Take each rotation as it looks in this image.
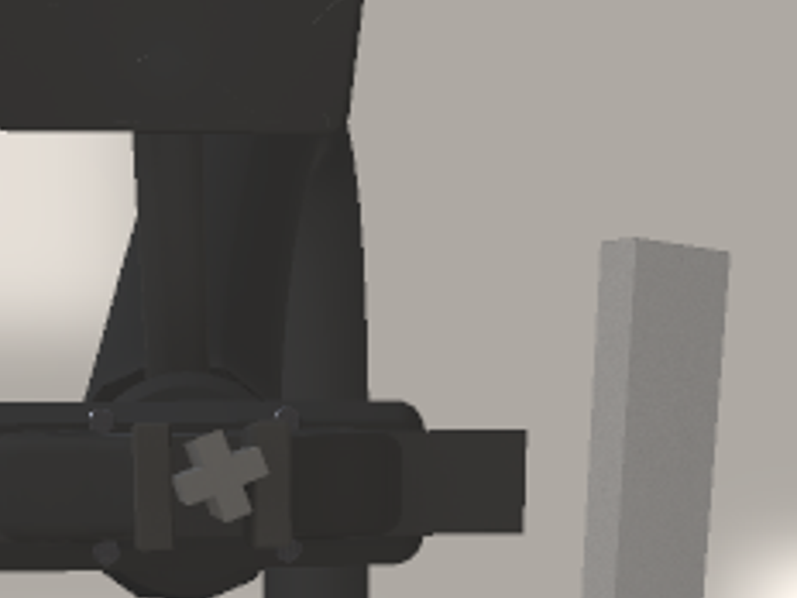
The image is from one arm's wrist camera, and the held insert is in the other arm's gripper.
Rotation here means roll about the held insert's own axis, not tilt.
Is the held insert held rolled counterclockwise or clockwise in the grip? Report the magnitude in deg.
20 deg counterclockwise
